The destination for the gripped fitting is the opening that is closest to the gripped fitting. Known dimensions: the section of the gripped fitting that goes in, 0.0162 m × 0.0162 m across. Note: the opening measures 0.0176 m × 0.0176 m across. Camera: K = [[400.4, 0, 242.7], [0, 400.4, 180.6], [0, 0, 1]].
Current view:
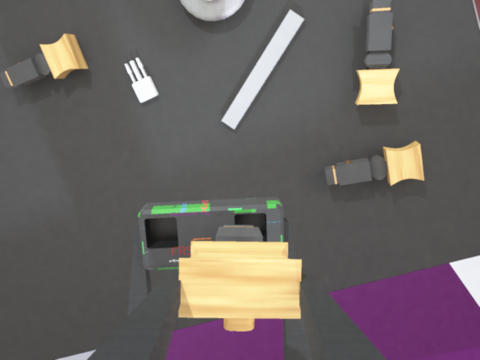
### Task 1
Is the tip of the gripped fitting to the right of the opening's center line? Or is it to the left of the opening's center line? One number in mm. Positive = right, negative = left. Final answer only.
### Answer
-7

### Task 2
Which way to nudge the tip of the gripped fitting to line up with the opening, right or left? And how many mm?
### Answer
7 mm right

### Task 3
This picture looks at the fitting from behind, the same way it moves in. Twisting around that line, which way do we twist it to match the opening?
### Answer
Counterclockwise.

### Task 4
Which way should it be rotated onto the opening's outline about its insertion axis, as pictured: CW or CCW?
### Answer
CCW

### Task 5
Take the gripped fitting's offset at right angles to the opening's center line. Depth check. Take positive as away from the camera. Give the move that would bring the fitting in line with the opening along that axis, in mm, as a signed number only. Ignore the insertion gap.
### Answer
-4

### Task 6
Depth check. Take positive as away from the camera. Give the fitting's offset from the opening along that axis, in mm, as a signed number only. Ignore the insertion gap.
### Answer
+4

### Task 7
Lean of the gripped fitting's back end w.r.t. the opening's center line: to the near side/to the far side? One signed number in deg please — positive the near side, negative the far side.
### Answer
12

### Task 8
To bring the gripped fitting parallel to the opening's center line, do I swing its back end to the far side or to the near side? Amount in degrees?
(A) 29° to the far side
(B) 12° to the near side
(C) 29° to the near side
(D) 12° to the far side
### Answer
D

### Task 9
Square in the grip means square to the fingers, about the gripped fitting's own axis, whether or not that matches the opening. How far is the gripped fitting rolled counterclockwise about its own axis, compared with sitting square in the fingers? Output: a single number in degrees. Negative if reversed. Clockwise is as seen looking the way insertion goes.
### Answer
0

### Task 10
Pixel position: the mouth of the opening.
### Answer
(250, 228)

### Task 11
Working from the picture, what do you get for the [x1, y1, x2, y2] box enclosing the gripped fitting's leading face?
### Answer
[223, 225, 252, 254]

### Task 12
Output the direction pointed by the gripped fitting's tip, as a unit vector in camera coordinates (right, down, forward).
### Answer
[-0.02, -0.01, 1.00]

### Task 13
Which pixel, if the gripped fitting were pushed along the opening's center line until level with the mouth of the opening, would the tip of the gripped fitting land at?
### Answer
(238, 236)

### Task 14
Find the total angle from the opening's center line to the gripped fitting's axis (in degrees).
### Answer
12
